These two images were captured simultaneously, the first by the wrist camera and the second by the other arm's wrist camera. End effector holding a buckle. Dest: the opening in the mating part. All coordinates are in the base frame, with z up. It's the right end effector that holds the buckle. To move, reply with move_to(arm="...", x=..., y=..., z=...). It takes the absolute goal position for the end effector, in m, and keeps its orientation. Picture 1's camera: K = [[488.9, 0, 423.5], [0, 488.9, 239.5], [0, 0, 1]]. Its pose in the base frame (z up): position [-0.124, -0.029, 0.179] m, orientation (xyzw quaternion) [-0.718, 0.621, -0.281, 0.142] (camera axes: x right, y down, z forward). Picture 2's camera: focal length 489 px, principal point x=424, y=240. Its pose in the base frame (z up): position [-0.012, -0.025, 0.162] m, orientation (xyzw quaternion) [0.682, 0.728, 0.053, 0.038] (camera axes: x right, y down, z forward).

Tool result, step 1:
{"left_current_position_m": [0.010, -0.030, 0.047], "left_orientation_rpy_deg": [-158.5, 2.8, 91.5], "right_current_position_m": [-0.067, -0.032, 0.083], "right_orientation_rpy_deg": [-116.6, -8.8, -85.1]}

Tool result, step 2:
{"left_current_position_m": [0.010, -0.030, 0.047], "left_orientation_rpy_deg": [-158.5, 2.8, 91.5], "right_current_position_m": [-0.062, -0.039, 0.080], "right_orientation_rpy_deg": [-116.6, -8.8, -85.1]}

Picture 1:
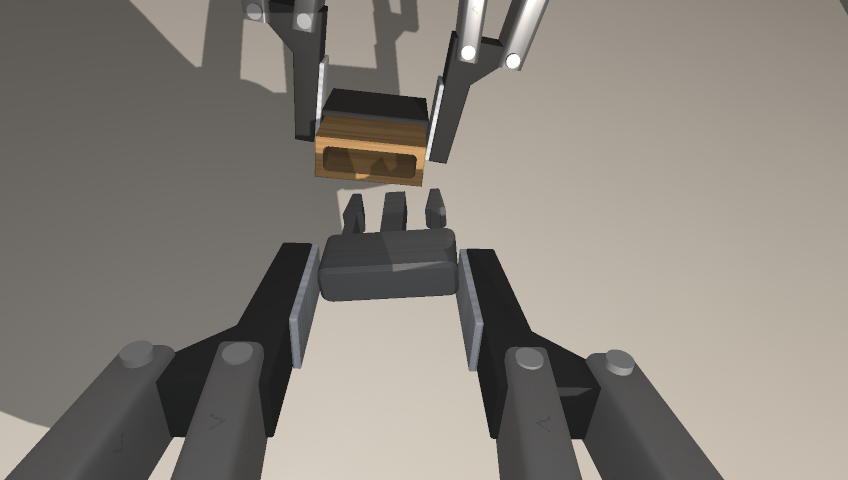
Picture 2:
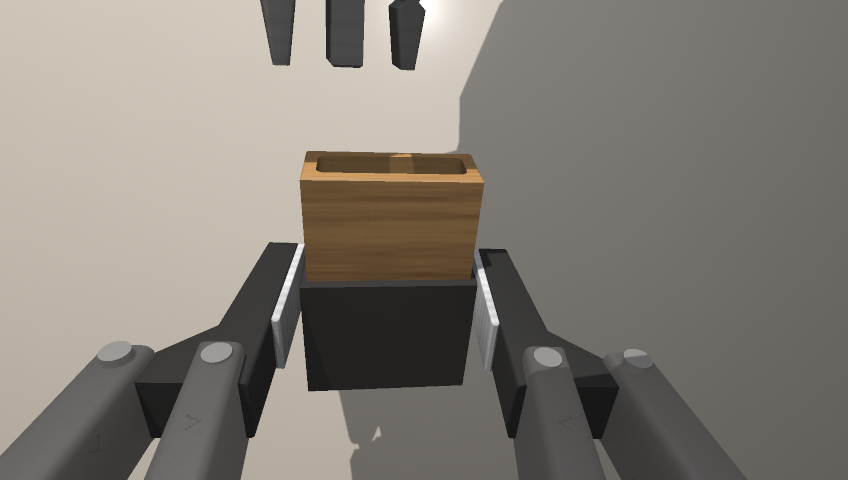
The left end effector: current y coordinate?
-0.030 m

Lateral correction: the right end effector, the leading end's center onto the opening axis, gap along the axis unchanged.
move_to(arm="right", x=-0.061, y=-0.029, z=0.083)
